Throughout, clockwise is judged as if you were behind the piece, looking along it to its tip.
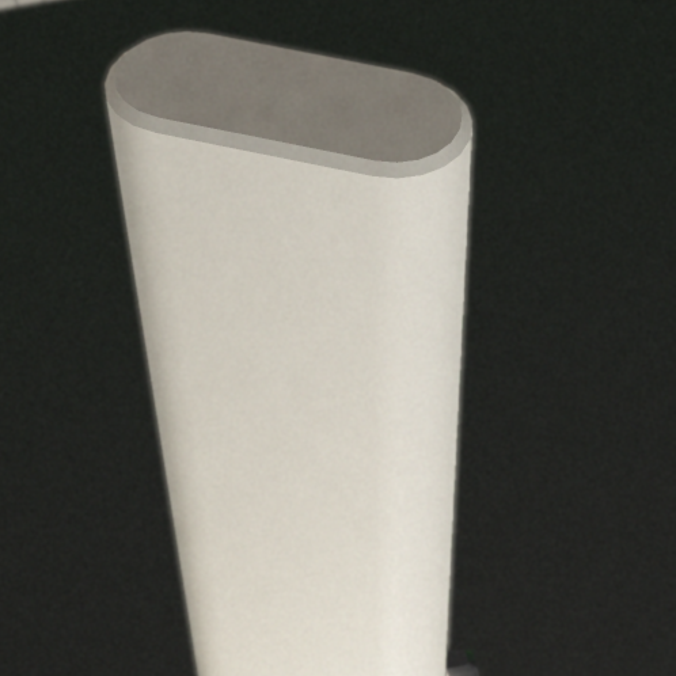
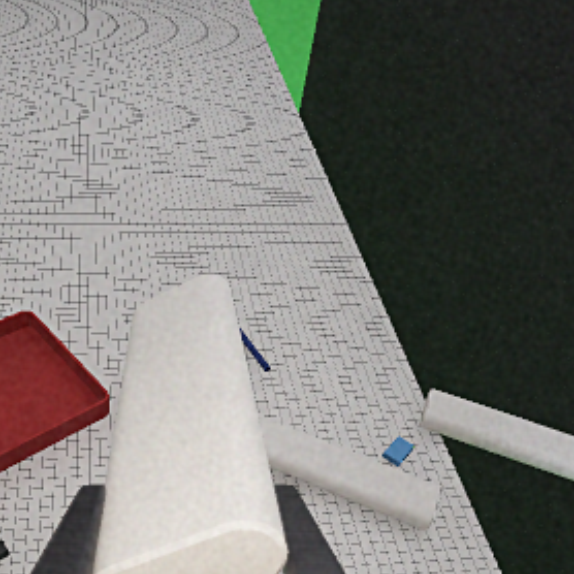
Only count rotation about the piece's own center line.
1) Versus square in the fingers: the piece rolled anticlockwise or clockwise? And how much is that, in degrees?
25.2 degrees anticlockwise

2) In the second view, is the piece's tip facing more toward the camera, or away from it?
away
